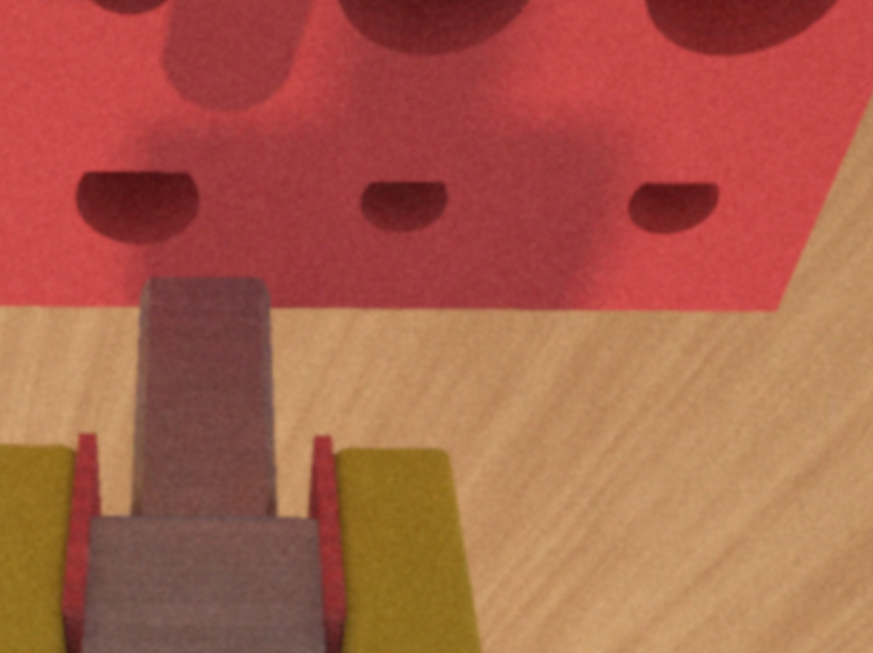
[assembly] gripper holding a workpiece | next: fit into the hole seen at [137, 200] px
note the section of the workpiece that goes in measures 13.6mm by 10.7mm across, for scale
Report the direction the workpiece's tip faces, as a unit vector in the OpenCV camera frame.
[0.02, -0.76, 0.65]

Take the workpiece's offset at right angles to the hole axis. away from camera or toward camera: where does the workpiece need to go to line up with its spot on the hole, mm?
away from camera, 8 mm

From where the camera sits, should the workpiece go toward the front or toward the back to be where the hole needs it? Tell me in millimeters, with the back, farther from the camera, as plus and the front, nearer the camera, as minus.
+8 mm

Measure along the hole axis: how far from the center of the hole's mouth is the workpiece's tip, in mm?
23 mm

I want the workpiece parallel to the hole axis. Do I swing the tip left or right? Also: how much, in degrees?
right, 0.1°

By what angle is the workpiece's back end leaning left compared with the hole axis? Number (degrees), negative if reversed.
-0.1

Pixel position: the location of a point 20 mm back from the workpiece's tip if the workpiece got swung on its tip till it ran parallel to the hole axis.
(203, 450)

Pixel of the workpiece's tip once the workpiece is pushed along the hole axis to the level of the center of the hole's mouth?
(206, 149)

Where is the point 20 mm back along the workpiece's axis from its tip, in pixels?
(204, 448)

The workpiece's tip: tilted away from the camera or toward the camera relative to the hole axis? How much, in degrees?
away, 0.5°

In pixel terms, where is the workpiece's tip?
(205, 297)

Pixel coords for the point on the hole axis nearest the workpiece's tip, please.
(129, 347)
